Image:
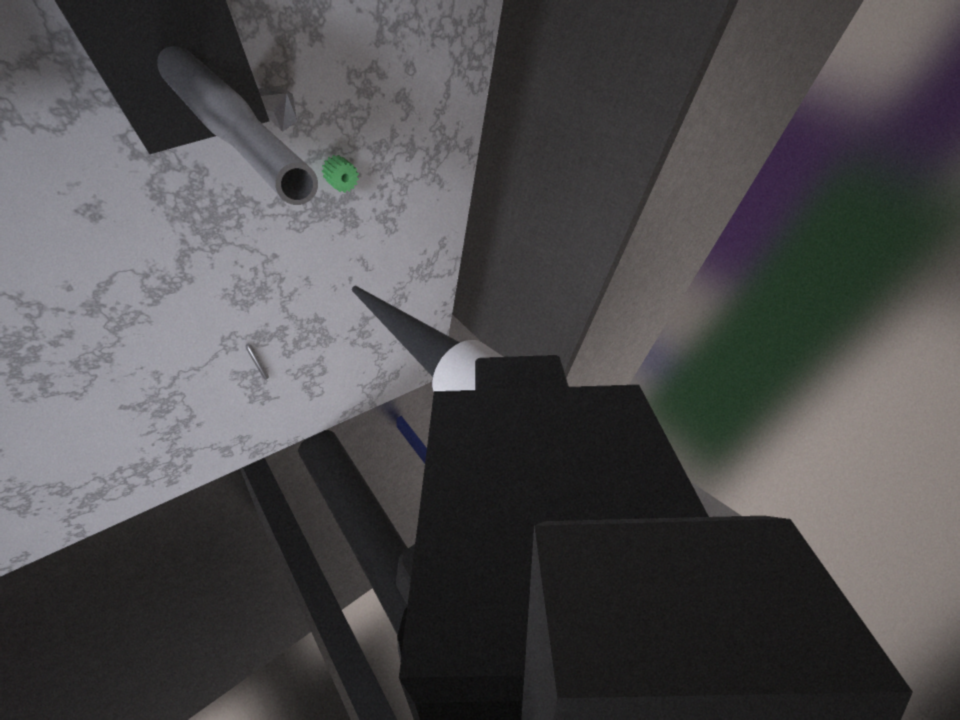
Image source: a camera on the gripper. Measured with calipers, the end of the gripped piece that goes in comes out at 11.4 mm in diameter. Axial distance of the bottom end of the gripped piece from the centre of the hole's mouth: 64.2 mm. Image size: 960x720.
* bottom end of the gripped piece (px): x=355, y=289
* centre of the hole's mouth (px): x=297, y=184
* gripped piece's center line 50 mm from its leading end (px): x=448, y=361
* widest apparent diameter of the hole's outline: 32 px
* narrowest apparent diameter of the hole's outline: 32 px
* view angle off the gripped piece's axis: 32.3°
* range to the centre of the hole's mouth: 19.1 cm
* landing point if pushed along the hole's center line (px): x=276, y=202
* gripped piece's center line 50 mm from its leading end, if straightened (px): x=448, y=392
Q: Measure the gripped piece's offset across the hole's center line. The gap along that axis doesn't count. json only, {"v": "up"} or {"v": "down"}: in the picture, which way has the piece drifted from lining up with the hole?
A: {"v": "down"}
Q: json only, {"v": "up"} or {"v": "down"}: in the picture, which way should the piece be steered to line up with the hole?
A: {"v": "up"}
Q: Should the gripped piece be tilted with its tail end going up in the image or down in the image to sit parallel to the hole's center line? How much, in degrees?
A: down, 12.3°
